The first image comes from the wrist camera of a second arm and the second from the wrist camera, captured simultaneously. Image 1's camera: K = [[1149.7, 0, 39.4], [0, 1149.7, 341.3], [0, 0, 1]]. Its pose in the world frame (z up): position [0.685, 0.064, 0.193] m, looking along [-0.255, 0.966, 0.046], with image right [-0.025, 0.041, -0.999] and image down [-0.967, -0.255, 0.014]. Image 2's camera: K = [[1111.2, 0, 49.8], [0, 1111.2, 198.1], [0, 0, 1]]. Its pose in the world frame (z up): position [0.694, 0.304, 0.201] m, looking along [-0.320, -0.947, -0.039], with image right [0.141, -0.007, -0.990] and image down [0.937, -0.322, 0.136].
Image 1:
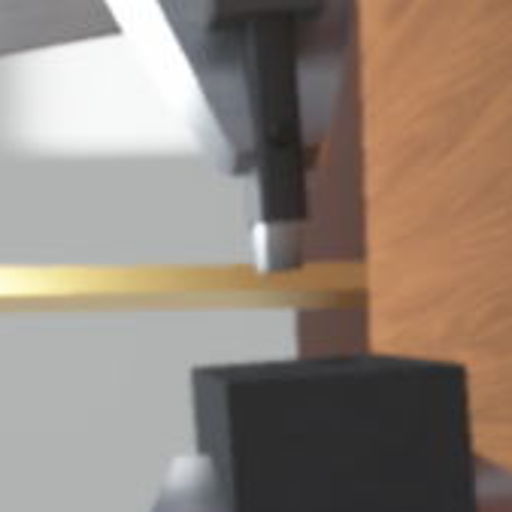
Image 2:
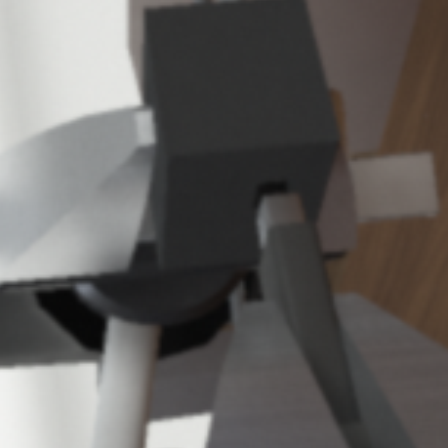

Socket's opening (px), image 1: [340, 361]
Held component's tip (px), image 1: [280, 271]
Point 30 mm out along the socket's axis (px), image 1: [317, 57]
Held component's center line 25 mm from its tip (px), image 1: [263, 44]
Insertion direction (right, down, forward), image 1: [0.08, 1.00, 0.02]
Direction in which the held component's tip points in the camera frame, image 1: [0.08, 1.00, 0.02]
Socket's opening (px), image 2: [274, 194]
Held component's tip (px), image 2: [277, 207]
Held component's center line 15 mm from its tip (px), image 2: [304, 332]
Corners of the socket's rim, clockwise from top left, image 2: [257, 183], [297, 179], [291, 206], [252, 209]
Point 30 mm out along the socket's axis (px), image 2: [323, 427]
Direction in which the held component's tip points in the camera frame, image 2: [-0.07, -0.84, 0.53]
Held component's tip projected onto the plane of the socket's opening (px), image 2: [262, 135]
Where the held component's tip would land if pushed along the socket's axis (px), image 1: [287, 358]

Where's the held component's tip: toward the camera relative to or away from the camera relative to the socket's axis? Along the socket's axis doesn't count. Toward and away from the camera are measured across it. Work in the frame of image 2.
Toward

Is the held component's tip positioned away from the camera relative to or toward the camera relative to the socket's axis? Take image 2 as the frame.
Toward

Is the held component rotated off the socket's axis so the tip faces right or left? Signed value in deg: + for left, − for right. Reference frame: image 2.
0

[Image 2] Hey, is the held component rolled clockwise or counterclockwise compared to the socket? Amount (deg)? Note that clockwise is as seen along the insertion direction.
0°
